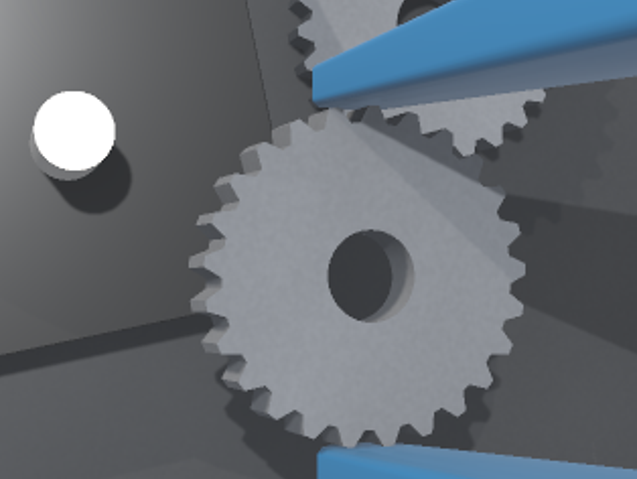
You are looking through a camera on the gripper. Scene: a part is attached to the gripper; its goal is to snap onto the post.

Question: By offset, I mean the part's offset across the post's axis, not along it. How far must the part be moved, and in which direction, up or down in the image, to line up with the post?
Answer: 17.1 mm up
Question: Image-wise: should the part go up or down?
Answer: Up
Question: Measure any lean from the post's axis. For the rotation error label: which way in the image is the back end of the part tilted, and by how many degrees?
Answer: Right, 6°
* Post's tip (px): [74, 130]
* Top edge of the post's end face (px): [74, 91]
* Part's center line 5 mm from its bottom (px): [365, 276]
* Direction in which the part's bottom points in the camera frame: [-0.37, 0.02, 0.93]
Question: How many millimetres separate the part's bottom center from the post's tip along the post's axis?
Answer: Hard to tell when looking along the axis: roughly 5 to 23 mm. A side view would help.
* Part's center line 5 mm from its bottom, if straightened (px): [360, 276]
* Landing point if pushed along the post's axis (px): [334, 277]
